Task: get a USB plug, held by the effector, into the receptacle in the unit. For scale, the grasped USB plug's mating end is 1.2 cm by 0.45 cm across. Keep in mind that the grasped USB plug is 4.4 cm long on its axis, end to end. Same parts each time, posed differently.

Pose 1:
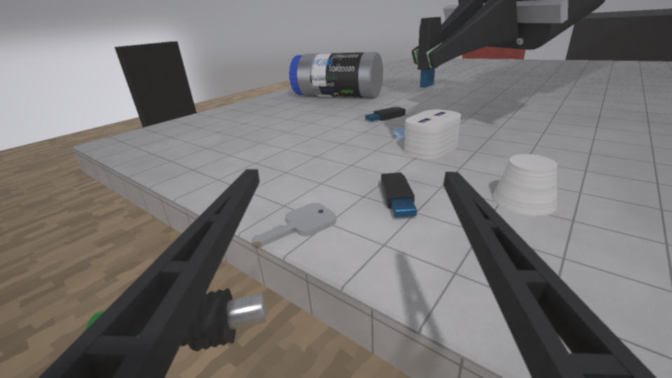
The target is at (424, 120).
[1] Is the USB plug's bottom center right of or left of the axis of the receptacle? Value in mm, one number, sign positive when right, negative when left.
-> 0.1

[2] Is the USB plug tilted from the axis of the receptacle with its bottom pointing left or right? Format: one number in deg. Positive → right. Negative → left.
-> 0
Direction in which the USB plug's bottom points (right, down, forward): [0.07, 0.88, 0.46]
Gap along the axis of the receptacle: 25.4 mm

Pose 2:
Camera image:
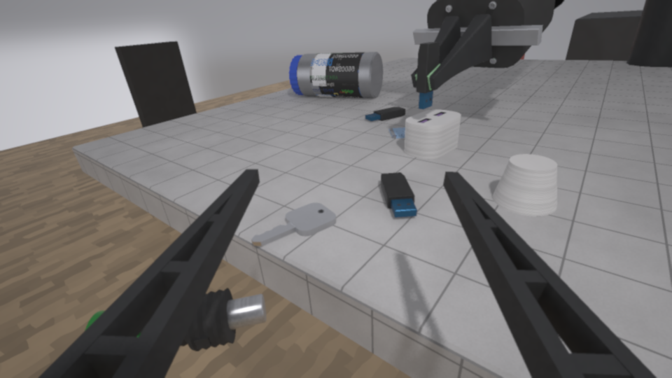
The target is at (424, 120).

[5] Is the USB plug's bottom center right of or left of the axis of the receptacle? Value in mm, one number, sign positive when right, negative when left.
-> 0.0

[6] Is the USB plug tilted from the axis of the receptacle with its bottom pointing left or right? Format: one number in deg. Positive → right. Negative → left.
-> 0
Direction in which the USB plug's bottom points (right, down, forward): [0.06, 0.88, 0.47]
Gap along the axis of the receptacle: 10.0 mm

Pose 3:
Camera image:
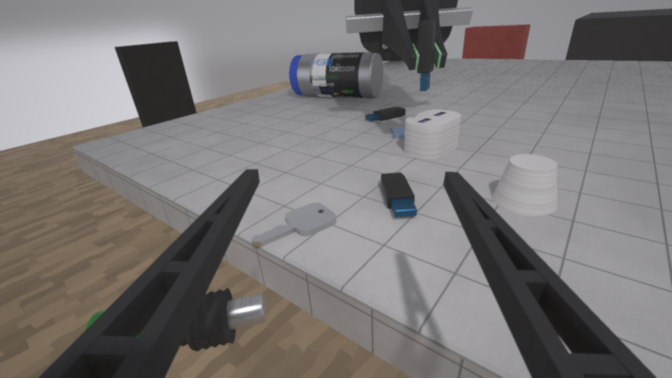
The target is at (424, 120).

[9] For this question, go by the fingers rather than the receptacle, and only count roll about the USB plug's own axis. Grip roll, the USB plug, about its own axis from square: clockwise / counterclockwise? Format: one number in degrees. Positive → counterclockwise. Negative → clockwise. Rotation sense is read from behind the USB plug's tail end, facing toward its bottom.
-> -28

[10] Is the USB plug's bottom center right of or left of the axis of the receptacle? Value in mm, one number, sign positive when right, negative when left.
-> -1.2

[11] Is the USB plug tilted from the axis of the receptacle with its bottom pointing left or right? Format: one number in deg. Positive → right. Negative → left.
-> 1
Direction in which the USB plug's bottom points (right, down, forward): [0.07, 0.90, 0.42]
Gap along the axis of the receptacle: 24.0 mm

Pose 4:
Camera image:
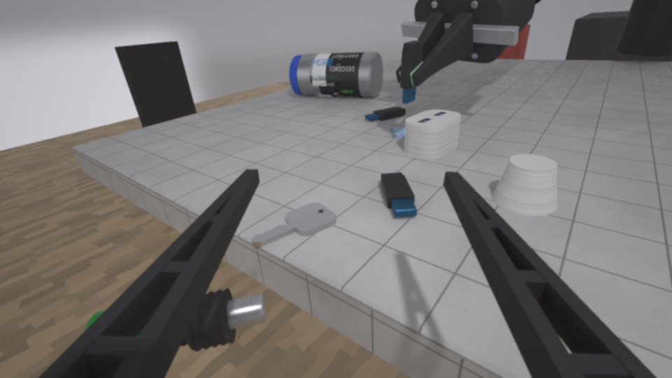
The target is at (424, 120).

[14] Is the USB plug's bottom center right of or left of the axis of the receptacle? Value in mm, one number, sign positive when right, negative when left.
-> -12.8

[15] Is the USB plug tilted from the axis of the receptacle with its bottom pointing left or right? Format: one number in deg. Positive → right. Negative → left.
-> -2
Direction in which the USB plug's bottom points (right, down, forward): [0.05, 0.84, 0.54]
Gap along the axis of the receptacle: 10.2 mm
